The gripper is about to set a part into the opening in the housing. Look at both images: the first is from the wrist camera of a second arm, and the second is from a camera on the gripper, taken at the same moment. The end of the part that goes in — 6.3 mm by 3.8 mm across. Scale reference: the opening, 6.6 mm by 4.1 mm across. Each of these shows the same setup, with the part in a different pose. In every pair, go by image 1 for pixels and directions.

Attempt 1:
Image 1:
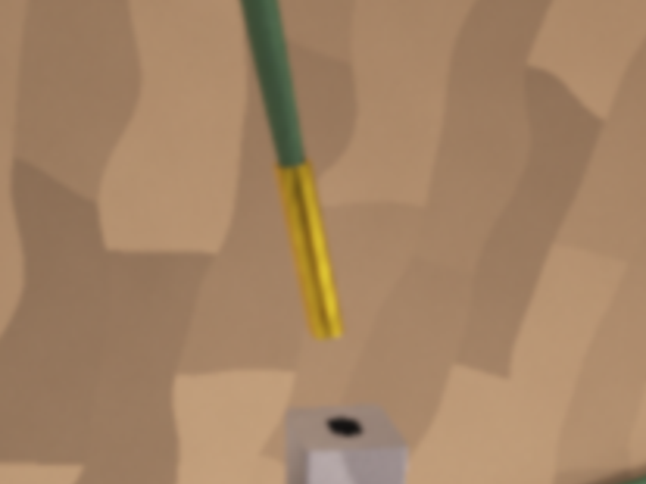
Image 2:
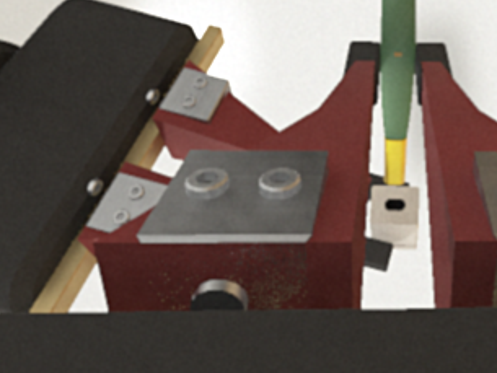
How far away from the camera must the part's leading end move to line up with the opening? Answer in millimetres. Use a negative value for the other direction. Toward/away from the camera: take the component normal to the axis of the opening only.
0.7
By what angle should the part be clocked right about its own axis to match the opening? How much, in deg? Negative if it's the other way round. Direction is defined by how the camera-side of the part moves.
-2
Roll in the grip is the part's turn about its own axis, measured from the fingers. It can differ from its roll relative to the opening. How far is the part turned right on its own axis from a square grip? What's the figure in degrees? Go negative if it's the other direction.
0
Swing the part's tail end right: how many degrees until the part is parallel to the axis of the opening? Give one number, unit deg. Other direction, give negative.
12
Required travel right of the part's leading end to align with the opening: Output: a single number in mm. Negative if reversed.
2.5

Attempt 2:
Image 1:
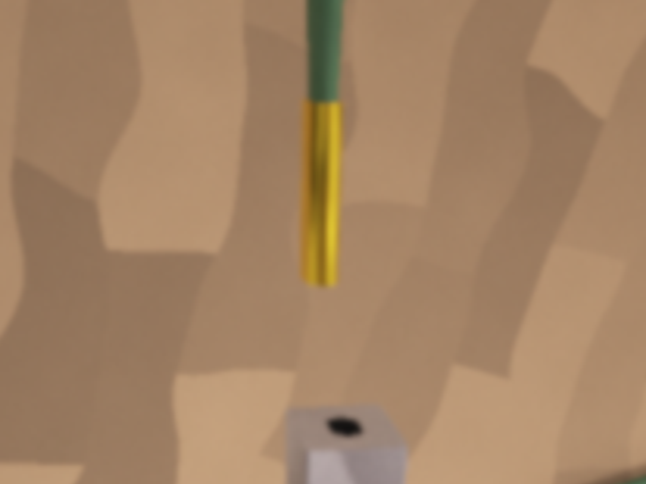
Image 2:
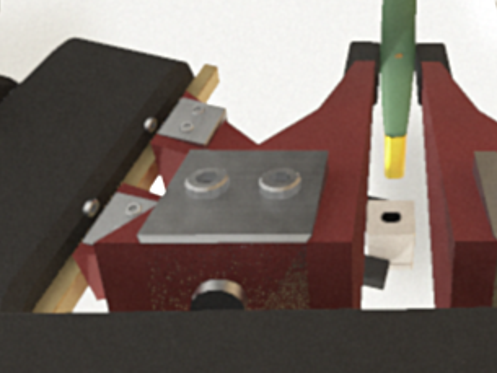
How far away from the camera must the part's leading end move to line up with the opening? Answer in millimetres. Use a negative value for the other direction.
0.0
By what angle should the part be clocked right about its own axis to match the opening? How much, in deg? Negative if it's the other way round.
-5
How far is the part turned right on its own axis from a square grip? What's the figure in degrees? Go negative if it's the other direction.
5
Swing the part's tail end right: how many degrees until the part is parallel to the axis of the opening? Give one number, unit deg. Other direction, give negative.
0
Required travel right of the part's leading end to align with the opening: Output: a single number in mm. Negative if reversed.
3.5
